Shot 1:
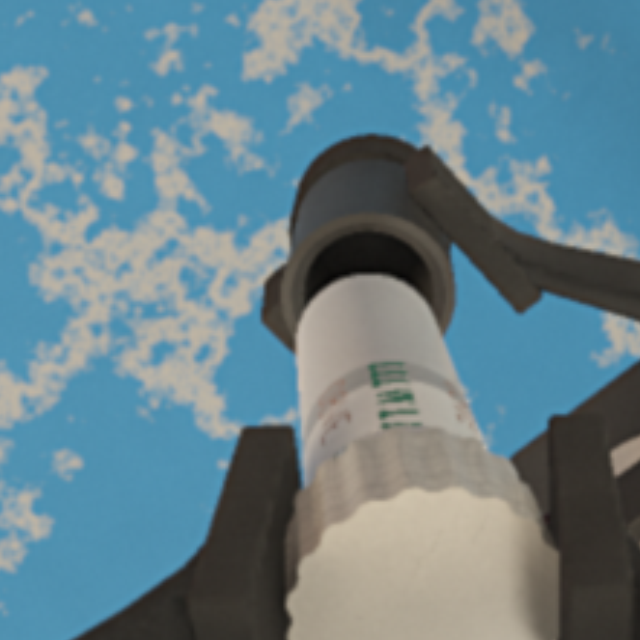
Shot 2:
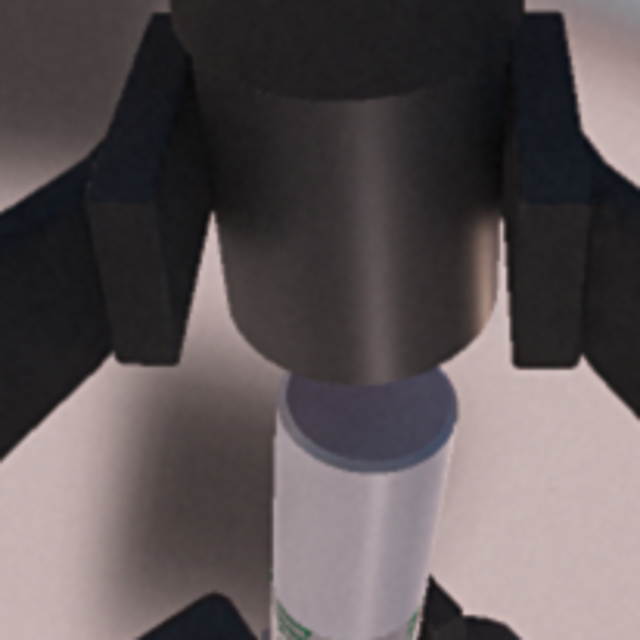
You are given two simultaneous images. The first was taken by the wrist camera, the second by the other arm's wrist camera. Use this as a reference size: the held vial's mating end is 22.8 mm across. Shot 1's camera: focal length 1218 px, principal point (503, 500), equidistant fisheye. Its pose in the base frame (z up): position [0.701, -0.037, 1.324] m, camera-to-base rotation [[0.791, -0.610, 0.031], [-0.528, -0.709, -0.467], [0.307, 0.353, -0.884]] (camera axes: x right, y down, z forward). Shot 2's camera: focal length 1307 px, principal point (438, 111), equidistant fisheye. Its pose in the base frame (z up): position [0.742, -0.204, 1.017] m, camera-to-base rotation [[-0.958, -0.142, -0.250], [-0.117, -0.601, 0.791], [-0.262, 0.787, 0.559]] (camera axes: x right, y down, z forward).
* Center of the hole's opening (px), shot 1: (368, 296)
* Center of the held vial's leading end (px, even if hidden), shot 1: (367, 340)
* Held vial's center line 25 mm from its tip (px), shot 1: (379, 397)
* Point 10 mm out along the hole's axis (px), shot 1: (367, 317)
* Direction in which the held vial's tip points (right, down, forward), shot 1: [-0.17, -0.44, 0.88]
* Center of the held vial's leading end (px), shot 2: (368, 396)
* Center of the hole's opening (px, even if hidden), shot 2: (362, 282)
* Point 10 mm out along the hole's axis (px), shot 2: (365, 341)
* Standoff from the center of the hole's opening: 20 mm
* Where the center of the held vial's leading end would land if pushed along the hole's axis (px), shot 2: (361, 282)
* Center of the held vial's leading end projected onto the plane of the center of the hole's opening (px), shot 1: (368, 297)

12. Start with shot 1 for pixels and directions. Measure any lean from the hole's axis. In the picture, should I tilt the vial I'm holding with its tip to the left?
No

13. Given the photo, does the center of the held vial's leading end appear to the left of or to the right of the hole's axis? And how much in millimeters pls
0 mm

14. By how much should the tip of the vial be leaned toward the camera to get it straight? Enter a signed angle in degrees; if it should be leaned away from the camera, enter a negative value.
3.8°

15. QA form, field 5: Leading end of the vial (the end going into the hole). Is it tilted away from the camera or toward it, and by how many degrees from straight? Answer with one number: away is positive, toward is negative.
3.8°
